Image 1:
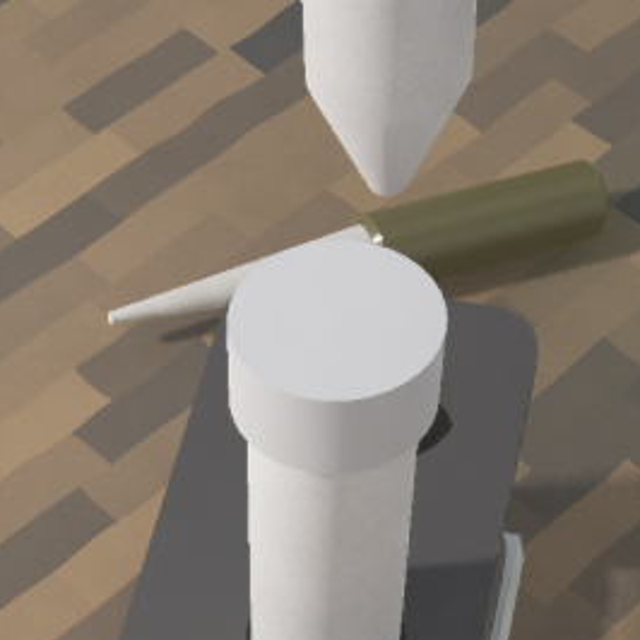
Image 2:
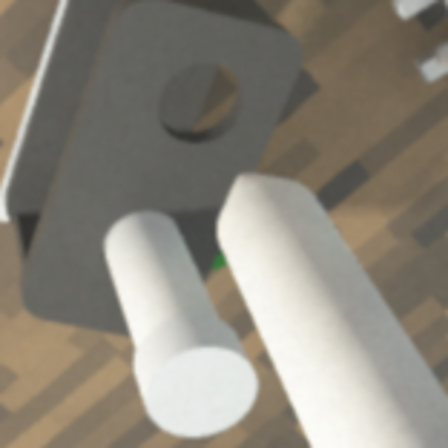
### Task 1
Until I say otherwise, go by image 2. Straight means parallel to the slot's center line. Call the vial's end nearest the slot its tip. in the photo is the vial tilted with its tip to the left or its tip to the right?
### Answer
right
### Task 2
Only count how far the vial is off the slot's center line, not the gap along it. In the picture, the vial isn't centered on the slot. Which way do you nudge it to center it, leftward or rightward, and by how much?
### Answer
Rightward, 1.0 mm
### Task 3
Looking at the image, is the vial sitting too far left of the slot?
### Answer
Yes
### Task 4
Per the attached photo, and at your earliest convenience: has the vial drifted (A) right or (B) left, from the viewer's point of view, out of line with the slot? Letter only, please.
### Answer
B
